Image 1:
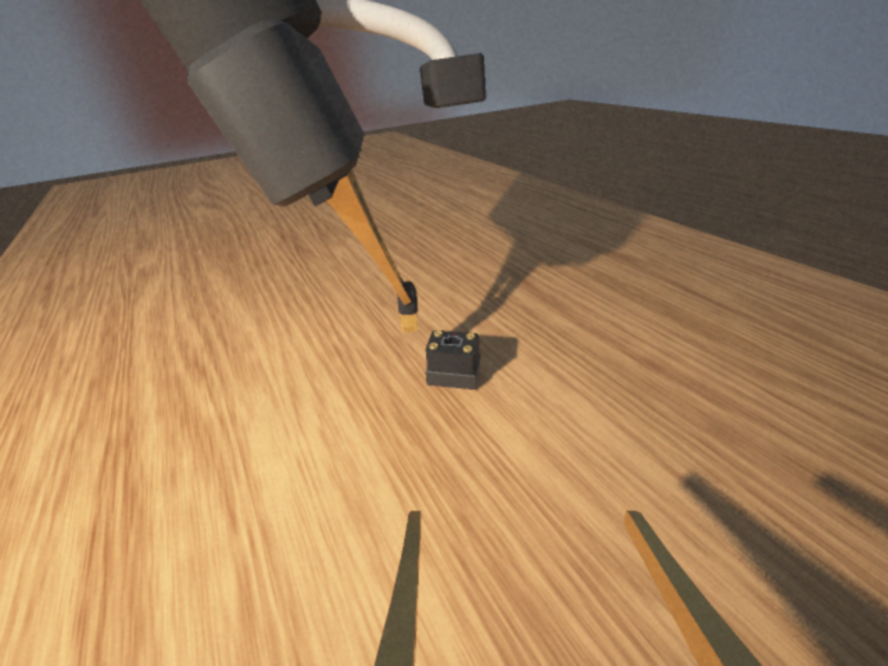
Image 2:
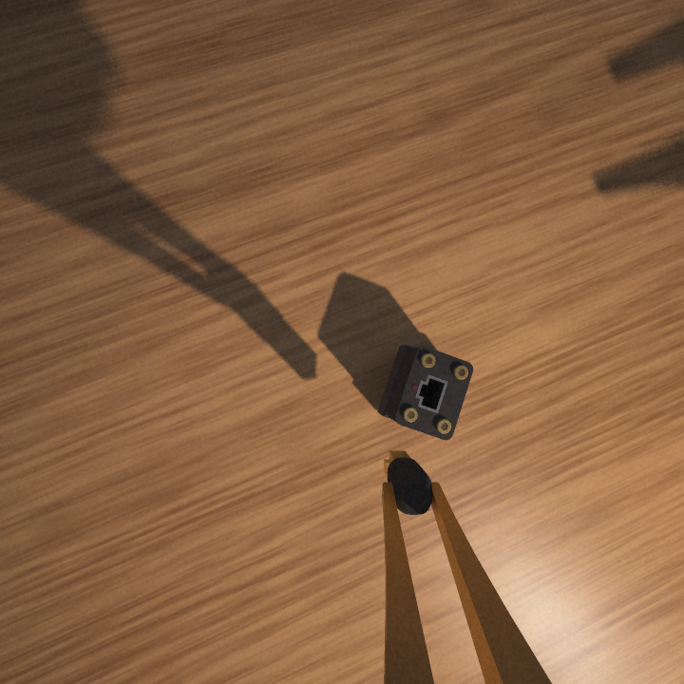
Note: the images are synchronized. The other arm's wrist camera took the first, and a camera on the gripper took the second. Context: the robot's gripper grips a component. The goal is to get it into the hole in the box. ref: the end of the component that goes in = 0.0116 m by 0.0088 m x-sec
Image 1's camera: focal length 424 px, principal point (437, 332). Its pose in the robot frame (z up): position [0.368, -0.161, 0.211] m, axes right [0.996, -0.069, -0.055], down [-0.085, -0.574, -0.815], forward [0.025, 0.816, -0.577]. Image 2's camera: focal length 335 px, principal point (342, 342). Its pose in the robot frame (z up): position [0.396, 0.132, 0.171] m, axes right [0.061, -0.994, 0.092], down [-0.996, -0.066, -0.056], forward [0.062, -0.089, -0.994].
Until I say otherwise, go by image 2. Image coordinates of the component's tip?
(397, 465)
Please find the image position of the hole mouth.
(432, 393)
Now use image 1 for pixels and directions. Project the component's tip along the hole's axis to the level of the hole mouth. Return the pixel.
(410, 332)
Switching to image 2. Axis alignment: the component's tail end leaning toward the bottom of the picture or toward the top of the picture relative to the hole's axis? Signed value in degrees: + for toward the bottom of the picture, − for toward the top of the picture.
-2.0
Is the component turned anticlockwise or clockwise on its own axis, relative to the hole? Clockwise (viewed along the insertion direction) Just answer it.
Anticlockwise
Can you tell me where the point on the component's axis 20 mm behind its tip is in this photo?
(406, 481)
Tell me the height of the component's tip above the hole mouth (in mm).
2.8
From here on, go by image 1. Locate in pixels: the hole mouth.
(451, 341)
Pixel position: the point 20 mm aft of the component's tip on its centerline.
(407, 305)
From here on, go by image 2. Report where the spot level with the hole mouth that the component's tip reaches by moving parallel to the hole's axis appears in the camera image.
(395, 463)
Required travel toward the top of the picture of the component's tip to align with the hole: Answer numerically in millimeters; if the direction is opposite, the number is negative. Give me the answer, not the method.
+28.5
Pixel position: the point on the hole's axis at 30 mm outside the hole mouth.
(465, 402)
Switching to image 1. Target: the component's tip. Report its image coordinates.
(409, 329)
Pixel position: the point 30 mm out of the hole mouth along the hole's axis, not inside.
(450, 305)
